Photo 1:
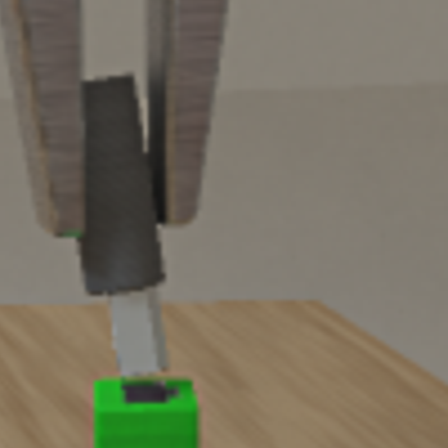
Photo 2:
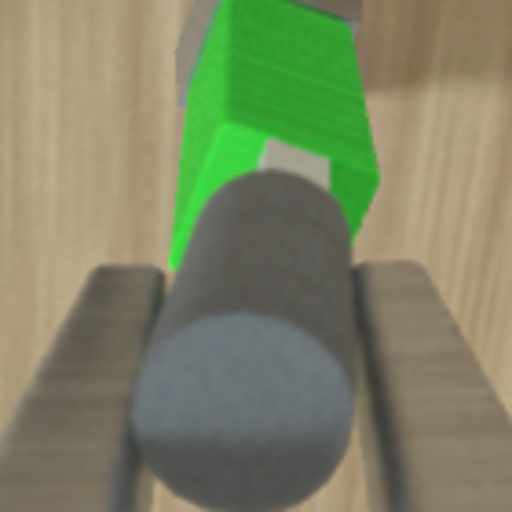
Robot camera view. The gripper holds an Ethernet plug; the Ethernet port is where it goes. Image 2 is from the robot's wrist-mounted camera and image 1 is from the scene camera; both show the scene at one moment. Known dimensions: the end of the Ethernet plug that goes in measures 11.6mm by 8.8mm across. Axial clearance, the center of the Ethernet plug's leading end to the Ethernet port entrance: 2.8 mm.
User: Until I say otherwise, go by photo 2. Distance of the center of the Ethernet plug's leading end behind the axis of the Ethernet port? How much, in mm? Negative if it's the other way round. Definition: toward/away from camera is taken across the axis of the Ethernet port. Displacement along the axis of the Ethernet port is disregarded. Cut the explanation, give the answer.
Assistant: -4.1
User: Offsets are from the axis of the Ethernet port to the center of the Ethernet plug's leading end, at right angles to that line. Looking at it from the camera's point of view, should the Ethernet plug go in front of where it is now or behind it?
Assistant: behind
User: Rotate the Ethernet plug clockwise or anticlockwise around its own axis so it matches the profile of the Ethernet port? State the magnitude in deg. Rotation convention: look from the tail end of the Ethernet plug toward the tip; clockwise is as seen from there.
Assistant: 0.5° clockwise
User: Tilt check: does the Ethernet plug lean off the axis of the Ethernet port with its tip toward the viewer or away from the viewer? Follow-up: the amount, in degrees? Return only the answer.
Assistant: 11.6° away
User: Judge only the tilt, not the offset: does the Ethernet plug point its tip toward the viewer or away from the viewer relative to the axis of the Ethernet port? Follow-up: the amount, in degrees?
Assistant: 11.6° away
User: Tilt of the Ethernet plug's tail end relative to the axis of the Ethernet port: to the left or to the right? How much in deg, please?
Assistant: 3.2° left
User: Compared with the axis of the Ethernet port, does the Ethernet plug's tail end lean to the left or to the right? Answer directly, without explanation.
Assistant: Left
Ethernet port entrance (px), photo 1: (144, 393)
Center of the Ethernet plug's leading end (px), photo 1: (138, 371)
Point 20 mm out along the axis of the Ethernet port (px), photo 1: (143, 283)
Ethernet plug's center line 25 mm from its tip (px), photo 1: (117, 232)
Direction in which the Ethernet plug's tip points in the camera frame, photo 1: [0.15, 0.99, 0.06]
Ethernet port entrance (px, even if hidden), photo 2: (273, 223)
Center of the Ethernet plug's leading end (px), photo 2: (279, 200)
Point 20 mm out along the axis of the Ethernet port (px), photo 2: (277, 325)
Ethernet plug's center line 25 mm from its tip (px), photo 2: (266, 279)
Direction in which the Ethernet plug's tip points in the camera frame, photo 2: [-0.03, -0.24, 0.97]
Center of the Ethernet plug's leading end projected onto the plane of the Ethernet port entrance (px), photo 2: (279, 188)
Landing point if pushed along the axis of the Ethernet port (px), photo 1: (138, 386)
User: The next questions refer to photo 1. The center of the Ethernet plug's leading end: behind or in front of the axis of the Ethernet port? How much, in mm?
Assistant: 3.9 mm behind
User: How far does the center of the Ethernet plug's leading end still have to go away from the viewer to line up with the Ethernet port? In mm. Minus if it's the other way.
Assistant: -3.9
